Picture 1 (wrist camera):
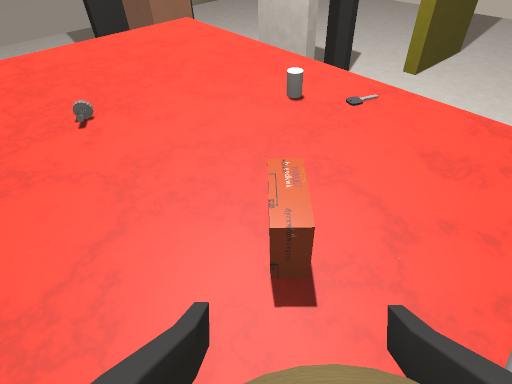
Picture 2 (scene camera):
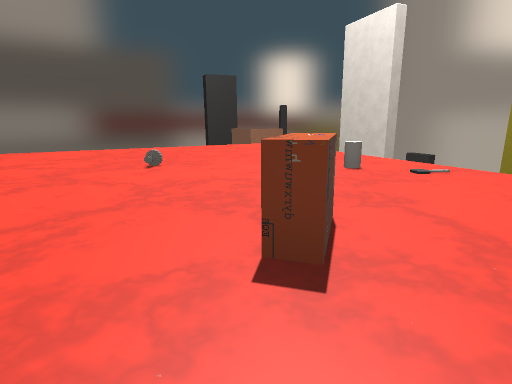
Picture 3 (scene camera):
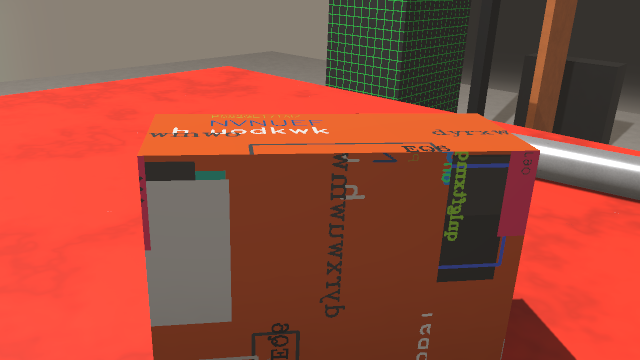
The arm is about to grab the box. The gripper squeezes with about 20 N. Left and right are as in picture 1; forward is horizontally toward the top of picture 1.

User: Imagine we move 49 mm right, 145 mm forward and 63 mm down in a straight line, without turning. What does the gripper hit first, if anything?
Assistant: The box
